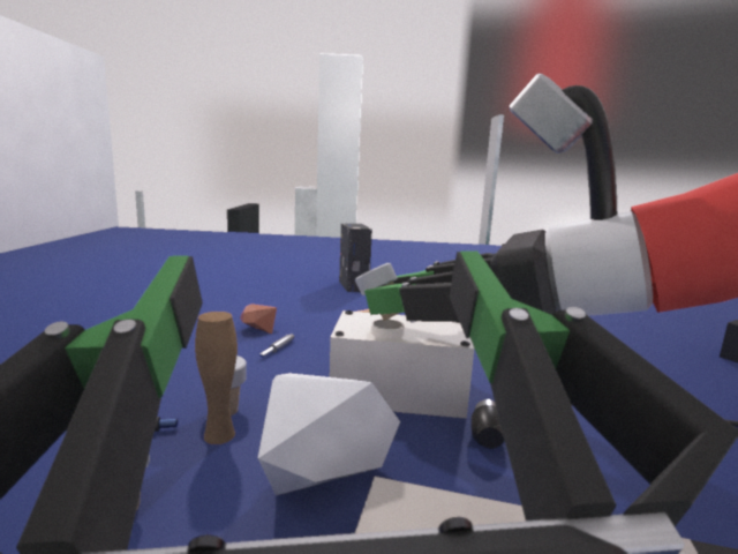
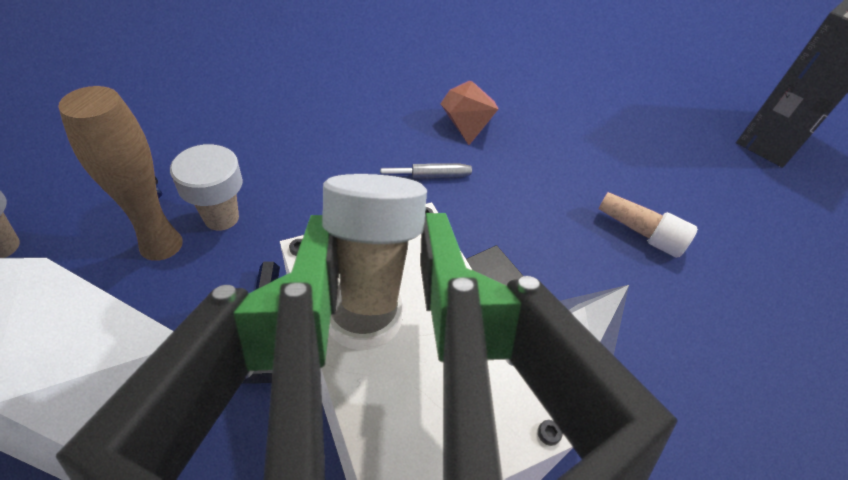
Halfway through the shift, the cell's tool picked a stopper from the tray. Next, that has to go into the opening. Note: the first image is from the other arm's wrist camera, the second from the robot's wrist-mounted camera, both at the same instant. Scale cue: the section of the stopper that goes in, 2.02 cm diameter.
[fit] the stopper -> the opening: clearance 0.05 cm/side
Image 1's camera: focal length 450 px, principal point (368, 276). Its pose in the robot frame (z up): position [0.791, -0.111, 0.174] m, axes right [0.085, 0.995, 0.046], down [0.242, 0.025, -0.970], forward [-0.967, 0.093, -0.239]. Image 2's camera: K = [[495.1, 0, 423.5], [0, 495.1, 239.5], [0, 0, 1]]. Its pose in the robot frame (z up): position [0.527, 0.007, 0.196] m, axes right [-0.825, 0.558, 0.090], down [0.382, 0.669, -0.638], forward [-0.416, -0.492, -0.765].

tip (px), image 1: (393, 315)
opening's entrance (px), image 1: (387, 323)
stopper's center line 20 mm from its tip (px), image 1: (381, 290)
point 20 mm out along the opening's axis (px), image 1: (389, 297)
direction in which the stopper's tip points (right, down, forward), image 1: [0.43, 0.90, -0.05]
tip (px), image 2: (369, 303)
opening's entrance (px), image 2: (363, 303)
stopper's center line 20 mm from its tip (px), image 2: (372, 238)
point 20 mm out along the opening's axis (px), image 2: (363, 264)
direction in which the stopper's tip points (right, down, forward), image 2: [-0.08, 0.95, 0.30]
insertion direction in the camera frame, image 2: [-0.09, 0.64, 0.77]
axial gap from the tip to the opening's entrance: 6 mm
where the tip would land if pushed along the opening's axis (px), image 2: (369, 314)
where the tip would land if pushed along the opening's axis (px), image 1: (393, 324)
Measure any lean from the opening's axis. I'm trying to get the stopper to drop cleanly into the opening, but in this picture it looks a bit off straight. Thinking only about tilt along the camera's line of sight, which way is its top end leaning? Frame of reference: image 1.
Away from the camera
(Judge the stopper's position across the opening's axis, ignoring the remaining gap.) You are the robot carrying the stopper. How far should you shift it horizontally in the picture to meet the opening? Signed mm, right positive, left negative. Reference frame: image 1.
-4 mm
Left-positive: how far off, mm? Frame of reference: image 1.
-4 mm
